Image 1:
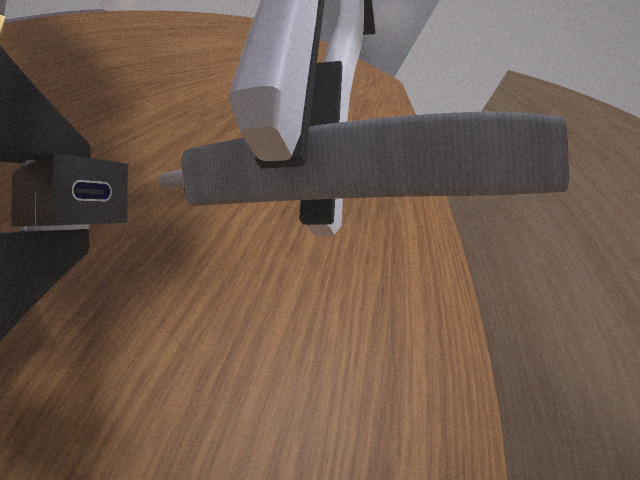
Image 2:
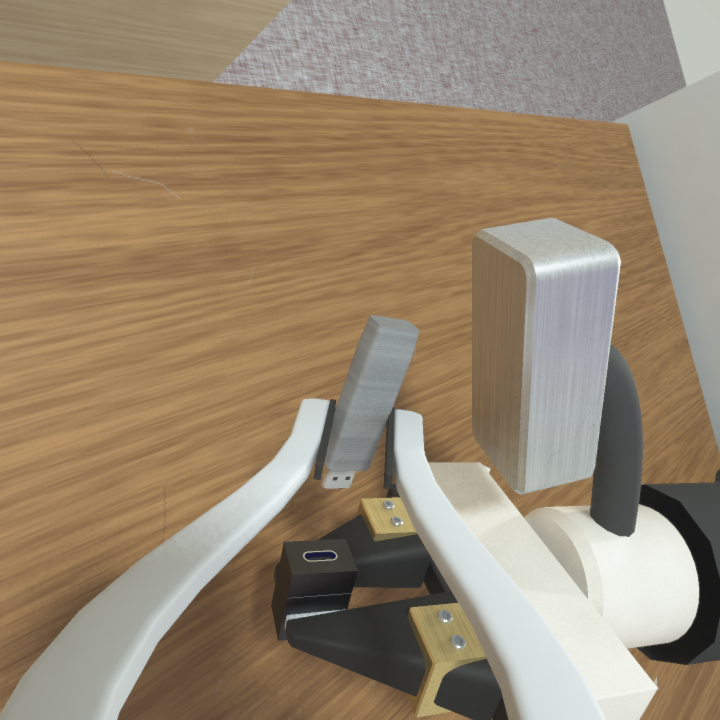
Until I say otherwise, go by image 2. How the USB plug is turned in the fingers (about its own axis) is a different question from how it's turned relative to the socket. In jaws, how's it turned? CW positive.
-31°
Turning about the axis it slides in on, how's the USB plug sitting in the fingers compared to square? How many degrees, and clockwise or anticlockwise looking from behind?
31 degrees anticlockwise
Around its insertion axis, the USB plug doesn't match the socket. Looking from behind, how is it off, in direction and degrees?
Counter-clockwise by 10°
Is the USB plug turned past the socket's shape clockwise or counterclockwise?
counterclockwise
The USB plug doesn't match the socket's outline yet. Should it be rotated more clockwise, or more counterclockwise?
It should be rotated more clockwise.
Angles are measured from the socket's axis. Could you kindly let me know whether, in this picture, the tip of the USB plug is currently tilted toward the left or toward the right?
The tip is tilted toward the left.
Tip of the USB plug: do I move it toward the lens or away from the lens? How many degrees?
Away from the lens, 2°
